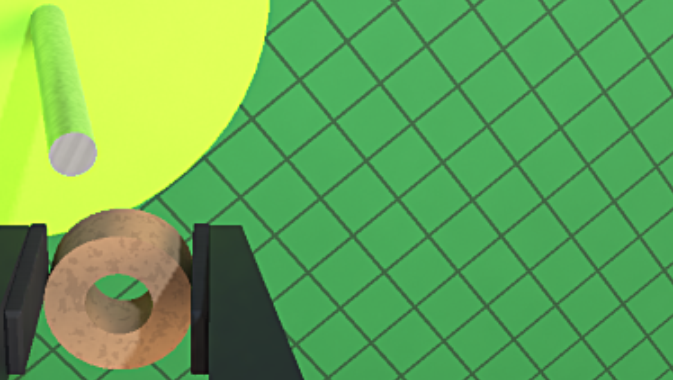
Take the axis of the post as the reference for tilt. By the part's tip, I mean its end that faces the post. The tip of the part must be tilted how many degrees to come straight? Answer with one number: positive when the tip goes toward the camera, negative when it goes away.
+3°

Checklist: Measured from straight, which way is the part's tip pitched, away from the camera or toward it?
The tip is pitched 3° away from the camera.

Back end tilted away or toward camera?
toward

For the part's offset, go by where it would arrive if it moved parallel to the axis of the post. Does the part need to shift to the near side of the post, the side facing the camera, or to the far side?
far

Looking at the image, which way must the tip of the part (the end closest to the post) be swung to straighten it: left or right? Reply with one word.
left

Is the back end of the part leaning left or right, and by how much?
Left, 12°

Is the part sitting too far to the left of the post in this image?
No
